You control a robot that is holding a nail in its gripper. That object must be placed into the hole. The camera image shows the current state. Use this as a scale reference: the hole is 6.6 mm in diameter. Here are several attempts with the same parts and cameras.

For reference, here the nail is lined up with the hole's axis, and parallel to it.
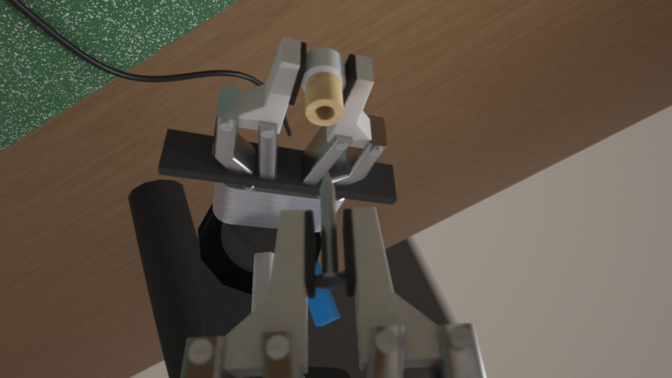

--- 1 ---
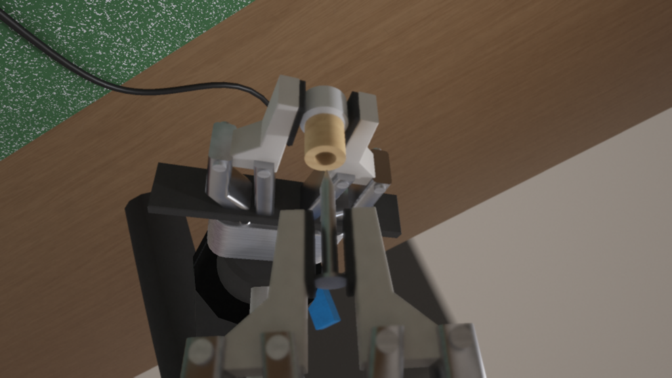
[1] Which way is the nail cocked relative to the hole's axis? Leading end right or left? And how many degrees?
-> 0.0 degrees
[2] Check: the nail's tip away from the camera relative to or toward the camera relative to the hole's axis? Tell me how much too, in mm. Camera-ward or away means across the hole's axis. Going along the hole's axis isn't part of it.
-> 0 mm
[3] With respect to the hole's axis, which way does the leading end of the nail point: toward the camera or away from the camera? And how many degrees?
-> Toward, 0.1 degrees
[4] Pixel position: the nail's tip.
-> [326, 170]
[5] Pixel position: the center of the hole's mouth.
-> [325, 158]
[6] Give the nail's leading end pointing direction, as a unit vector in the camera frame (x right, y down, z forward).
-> [-0.05, -0.84, 0.54]

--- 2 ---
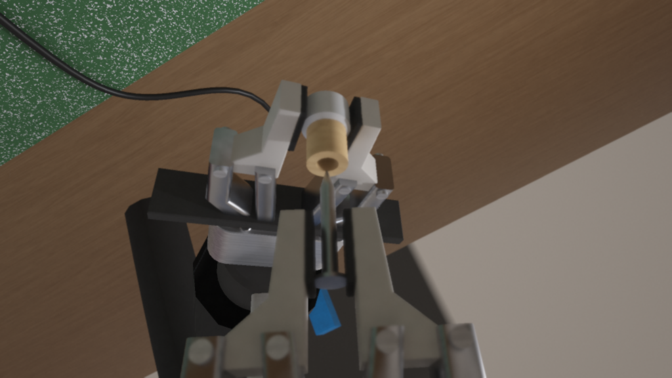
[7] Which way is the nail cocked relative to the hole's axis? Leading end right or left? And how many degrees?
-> 0.0 degrees
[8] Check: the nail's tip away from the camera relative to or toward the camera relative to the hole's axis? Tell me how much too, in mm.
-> Away, 1 mm
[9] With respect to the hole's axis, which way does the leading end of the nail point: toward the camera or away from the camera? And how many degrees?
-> Away, 0.1 degrees
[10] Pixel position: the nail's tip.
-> [326, 171]
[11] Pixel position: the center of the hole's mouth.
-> [327, 164]
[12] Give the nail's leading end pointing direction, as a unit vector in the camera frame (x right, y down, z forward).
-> [-0.05, -0.83, 0.55]

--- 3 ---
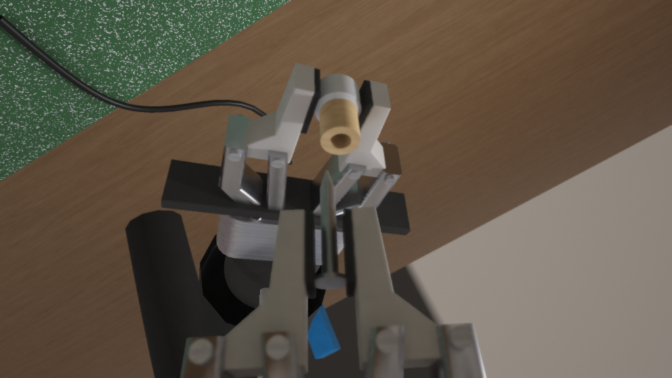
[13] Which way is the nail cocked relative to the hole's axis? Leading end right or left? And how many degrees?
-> Right, 1.0 degrees
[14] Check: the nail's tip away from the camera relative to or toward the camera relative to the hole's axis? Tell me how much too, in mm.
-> Away, 1 mm
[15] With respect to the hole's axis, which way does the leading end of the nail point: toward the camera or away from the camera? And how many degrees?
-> Toward, 3.9 degrees
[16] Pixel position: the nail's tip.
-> [326, 170]
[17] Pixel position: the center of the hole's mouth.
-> [340, 141]
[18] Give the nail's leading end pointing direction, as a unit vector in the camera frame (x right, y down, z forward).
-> [-0.05, -0.84, 0.54]

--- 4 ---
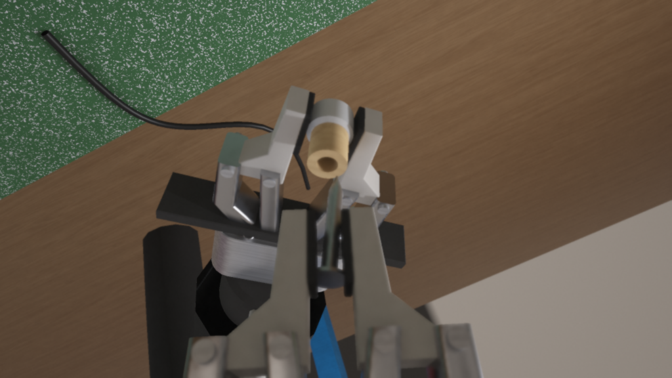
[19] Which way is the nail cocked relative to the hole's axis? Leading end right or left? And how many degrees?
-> Right, 0.9 degrees
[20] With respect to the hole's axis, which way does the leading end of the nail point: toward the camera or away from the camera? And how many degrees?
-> 0.0 degrees
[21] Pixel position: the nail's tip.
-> [337, 176]
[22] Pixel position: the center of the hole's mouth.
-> [327, 164]
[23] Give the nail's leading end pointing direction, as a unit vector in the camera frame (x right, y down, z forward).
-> [0.05, -0.75, 0.66]

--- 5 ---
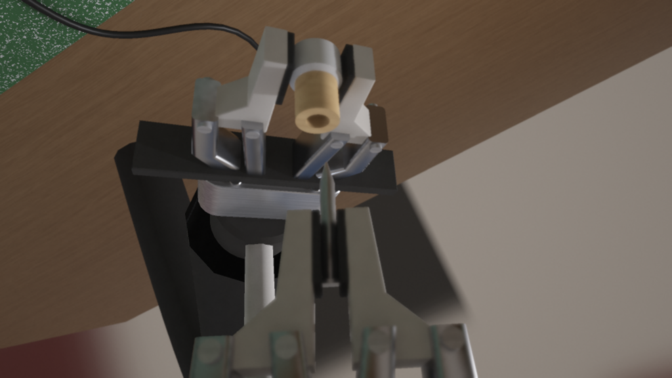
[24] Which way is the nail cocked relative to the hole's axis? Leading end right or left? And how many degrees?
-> Right, 0.9 degrees
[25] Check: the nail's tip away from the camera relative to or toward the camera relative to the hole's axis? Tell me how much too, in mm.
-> Away, 7 mm
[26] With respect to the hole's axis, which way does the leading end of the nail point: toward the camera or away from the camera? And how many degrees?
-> Toward, 4.9 degrees
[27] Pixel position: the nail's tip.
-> [326, 162]
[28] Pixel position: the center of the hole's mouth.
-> [317, 121]
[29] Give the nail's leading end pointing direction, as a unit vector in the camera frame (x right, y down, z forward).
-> [-0.05, -0.94, 0.33]

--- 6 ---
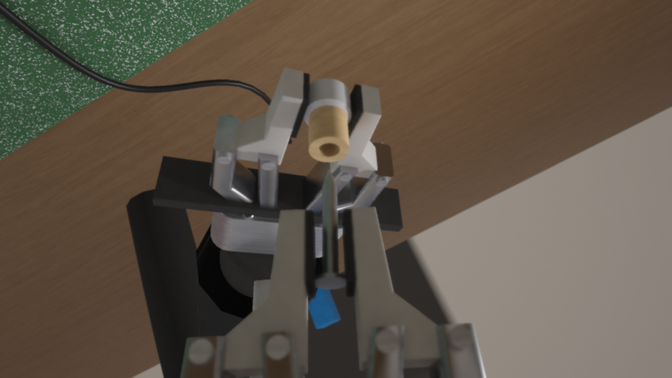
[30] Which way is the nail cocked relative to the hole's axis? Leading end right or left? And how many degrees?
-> Right, 1.3 degrees
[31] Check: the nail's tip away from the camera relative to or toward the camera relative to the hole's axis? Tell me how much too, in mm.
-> 0 mm
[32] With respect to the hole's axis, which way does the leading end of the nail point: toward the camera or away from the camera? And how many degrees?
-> Toward, 0.7 degrees
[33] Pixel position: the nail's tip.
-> [329, 170]
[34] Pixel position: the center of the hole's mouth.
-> [329, 150]
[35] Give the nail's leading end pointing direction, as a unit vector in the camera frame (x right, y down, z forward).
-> [-0.03, -0.85, 0.53]

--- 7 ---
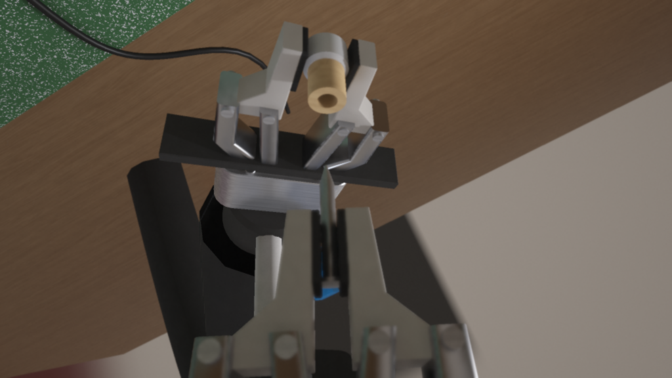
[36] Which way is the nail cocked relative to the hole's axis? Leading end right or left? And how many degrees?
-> Left, 0.2 degrees
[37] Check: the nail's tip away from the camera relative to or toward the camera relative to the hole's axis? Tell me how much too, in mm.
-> Toward, 1 mm
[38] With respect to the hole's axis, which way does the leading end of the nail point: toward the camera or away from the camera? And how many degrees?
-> Toward, 4.3 degrees
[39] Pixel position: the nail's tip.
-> [325, 165]
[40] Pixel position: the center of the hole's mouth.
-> [327, 101]
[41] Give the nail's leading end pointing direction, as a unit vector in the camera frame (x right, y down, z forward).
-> [-0.06, -0.91, 0.42]
